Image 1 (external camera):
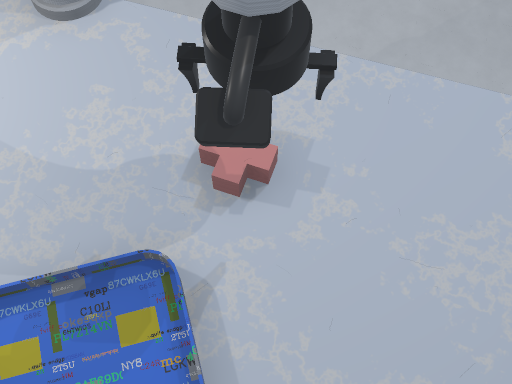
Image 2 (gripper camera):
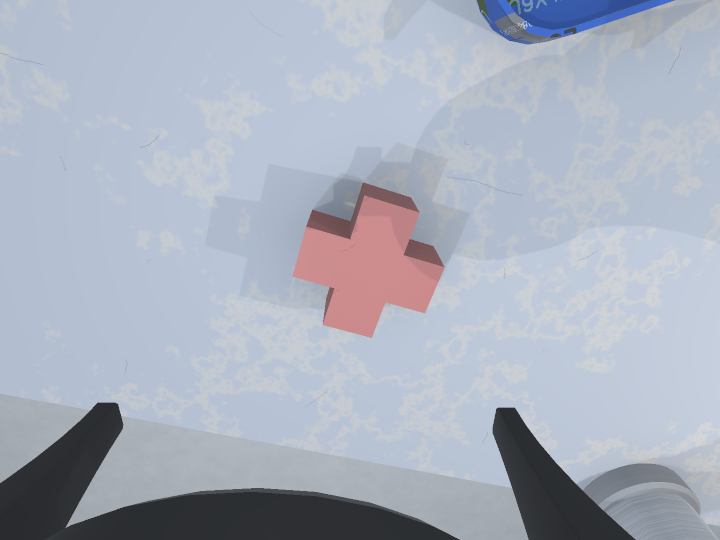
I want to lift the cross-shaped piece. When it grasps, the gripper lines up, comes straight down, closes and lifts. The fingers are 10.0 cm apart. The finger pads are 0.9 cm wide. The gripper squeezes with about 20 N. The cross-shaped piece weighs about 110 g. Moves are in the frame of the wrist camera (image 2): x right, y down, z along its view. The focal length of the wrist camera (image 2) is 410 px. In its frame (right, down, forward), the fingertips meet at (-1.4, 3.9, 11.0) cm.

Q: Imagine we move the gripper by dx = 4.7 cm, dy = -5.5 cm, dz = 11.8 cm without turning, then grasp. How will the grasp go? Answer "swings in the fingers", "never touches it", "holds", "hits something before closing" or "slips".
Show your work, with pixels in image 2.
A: Open fingertips: (329, 239) and (508, 243)
Their height above the table: 2.0 cm
Way in: a finger hits the cross-shaped piece at (327, 253).
Answer: hits something before closing

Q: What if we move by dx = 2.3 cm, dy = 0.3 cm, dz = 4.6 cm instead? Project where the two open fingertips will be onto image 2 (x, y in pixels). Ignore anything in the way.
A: (253, 379) and (515, 382)
